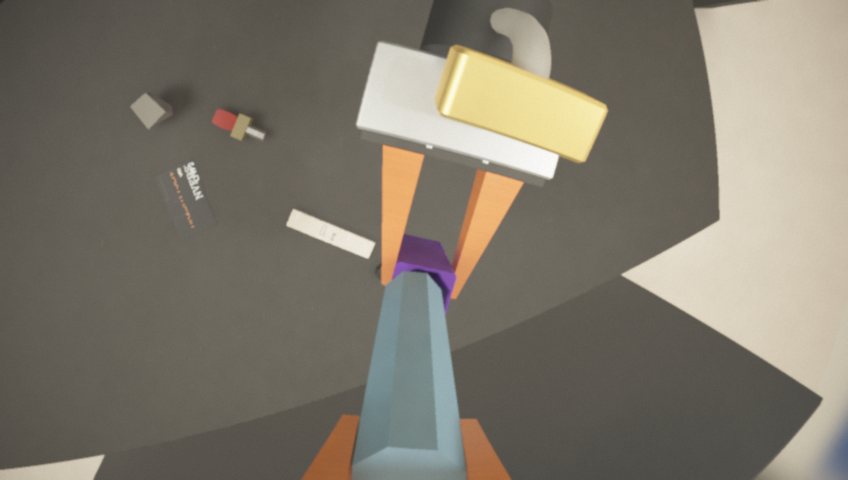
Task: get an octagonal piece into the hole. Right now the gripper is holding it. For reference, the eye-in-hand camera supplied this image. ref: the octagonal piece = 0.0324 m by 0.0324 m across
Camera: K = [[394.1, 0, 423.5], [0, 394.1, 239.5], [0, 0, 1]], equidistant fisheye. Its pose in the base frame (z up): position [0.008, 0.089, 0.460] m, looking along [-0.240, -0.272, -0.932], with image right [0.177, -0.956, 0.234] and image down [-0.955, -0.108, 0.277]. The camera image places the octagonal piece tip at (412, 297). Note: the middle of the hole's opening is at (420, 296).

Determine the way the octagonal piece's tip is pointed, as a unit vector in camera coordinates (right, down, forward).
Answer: [-0.02, -0.27, 0.96]
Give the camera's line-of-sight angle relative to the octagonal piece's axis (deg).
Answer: 24°
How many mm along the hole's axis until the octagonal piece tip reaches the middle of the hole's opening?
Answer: 7.9 mm
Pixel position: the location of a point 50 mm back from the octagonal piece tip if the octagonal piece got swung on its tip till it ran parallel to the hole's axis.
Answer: (418, 339)
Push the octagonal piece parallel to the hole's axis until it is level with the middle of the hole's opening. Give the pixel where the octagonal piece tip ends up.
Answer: (411, 292)
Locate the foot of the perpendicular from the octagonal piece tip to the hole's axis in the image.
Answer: (421, 301)
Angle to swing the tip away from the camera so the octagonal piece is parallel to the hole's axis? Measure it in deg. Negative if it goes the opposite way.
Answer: 0
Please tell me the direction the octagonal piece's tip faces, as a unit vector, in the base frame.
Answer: [0.02, -0.22, -0.98]
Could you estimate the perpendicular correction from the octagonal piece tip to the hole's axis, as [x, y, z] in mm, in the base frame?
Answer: [-1.6, -5.3, 0.8]
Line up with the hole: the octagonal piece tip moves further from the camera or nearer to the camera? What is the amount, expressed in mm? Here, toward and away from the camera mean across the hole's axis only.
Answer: Further, 3.2 mm
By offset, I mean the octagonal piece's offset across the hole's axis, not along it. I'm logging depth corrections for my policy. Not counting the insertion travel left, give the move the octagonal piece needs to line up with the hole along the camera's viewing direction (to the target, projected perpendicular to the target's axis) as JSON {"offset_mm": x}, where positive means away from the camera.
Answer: {"offset_mm": 3.2}
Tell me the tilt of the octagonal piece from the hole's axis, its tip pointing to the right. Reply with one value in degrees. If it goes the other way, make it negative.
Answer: 4
